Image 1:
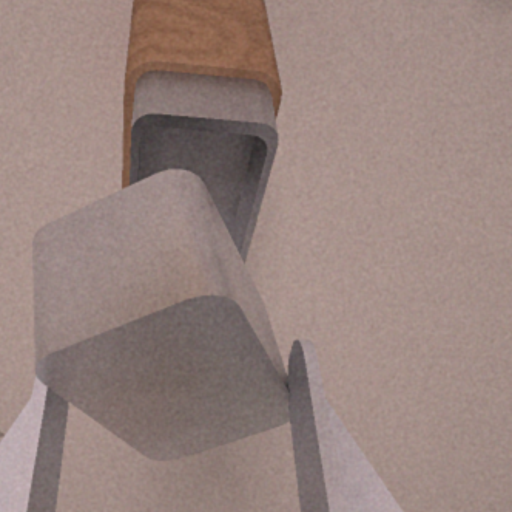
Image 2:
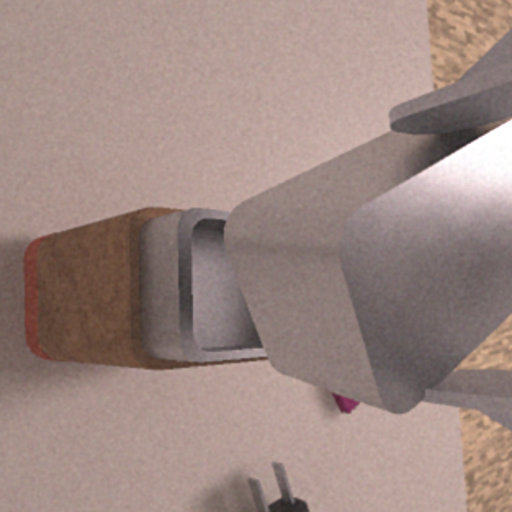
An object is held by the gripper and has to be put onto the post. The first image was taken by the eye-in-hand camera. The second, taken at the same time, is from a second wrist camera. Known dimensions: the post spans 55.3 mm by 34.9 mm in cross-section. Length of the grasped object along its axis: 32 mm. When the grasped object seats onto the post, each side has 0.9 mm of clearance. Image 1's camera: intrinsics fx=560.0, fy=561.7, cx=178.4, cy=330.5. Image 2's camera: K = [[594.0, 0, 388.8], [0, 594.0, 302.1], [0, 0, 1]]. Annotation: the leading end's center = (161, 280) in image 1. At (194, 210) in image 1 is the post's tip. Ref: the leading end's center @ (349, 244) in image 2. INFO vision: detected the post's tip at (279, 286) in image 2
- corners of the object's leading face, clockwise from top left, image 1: (17, 235), (191, 156), (270, 314), (142, 362)
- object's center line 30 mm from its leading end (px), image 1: (183, 389)
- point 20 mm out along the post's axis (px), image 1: (195, 266)
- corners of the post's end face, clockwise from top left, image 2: (176, 205), (355, 226), (358, 347), (180, 364)
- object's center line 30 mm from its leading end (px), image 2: (458, 256)
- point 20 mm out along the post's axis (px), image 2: (333, 282)
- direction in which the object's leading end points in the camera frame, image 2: [-0.74, -0.14, 0.66]
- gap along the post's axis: 25.6 mm
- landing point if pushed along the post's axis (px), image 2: (279, 254)
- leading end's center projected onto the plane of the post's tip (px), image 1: (163, 208)
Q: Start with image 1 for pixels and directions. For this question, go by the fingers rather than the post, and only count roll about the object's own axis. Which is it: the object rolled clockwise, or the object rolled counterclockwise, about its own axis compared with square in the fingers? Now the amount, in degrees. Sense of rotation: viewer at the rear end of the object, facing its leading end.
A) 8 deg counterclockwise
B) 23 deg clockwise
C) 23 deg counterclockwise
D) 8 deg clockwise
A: C
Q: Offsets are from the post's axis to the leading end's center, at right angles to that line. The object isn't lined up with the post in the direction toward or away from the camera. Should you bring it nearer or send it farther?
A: Farther
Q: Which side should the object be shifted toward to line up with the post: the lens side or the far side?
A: the far side
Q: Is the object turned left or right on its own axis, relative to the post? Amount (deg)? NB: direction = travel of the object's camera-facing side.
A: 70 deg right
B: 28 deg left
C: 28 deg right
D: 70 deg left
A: B
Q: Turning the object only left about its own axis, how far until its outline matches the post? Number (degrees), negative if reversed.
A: -28
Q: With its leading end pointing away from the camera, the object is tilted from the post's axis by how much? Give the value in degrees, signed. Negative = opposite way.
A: -1
